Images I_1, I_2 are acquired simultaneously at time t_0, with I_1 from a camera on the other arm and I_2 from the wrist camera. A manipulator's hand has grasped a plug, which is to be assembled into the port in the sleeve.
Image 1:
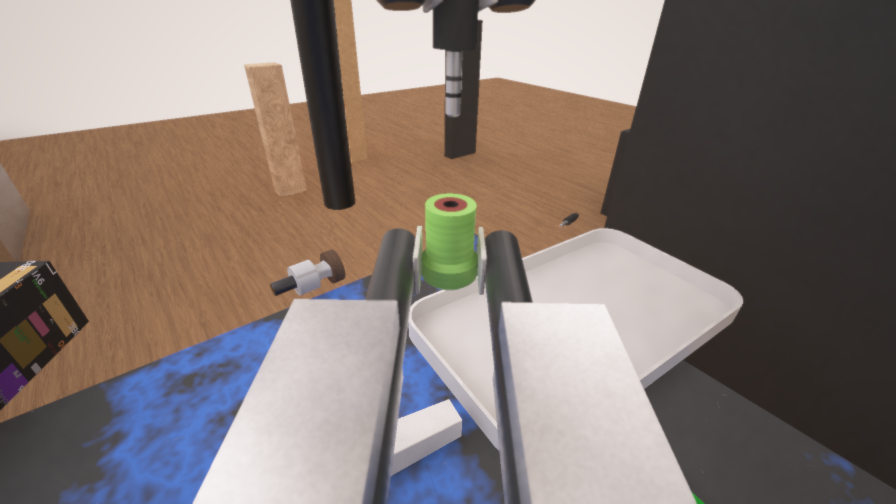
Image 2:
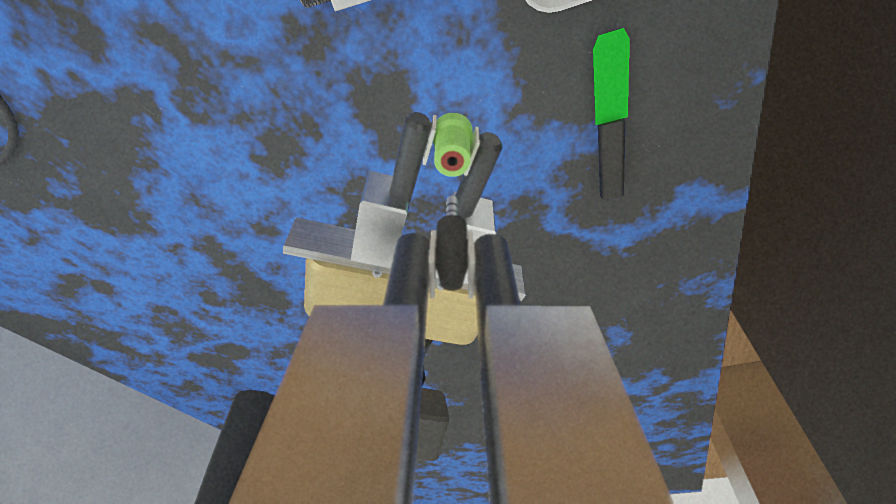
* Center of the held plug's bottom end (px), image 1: [452, 115]
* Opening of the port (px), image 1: [450, 204]
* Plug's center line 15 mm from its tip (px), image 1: [454, 43]
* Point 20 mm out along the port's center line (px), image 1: [452, 128]
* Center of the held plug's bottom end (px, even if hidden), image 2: [452, 198]
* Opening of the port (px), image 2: [452, 161]
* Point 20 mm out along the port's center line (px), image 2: [451, 193]
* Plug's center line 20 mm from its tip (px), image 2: [451, 239]
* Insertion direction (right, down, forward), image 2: [0.01, -0.71, 0.70]
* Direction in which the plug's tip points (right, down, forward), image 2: [0.00, -0.71, 0.71]
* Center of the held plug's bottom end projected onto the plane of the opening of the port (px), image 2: [452, 161]
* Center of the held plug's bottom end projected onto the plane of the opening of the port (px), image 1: [451, 204]
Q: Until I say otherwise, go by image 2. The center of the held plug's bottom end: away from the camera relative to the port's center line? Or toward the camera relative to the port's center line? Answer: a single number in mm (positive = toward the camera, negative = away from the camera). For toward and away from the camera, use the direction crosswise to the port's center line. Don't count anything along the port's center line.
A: 0
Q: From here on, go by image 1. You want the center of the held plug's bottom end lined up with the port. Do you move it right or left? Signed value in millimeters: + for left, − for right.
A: 0
